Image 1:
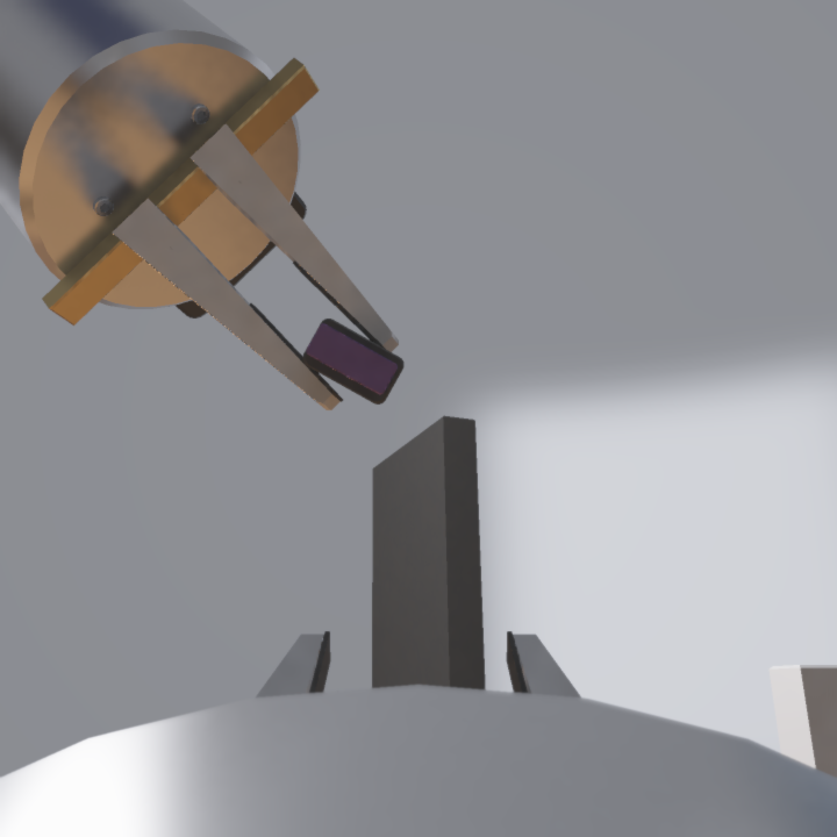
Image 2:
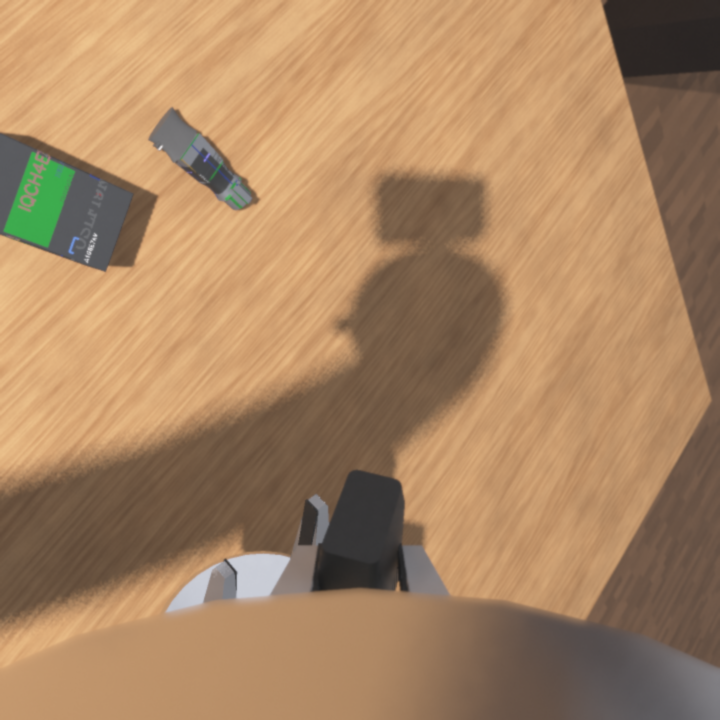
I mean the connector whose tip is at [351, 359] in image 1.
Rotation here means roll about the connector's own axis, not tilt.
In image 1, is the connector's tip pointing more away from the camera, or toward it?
toward

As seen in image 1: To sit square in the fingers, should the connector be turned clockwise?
yes

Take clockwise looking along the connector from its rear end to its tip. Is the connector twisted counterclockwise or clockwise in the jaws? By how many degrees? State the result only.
clockwise, 16.6°
